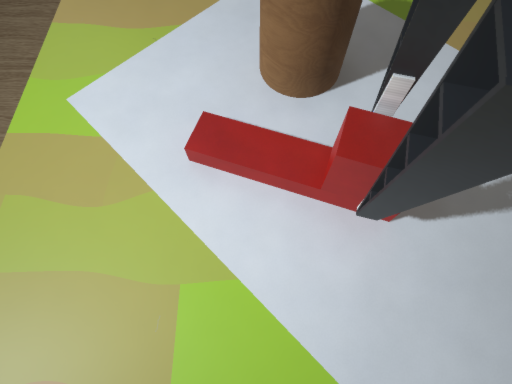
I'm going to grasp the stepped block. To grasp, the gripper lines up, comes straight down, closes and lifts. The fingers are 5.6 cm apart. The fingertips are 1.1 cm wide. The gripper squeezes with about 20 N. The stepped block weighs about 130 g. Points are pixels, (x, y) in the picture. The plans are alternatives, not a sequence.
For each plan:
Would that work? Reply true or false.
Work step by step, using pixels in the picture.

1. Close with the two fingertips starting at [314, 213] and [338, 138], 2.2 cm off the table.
Way in: clear.
The fingers overlap it by 3.7 cm from their tips.
Width at the pads: 3.2 cm
Once gripped, the pads press on it head-on.
Weight: about 130 g
Center of mass: [327, 163], 0.2 cm horizontally from the middle of where it's gripped
The pads can hold that.
Answer: true

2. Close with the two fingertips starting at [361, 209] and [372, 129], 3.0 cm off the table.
Way in: clear.
The fingers overlap it by 2.8 cm from their tips.
Width at the pads: 3.3 cm
Once gripped, the pads press on it head-on.
Weight: about 130 g
Center of mass: [327, 163], 2.3 cm horizontally from the middle of where it's gripped
The pads can hold that.
Answer: true
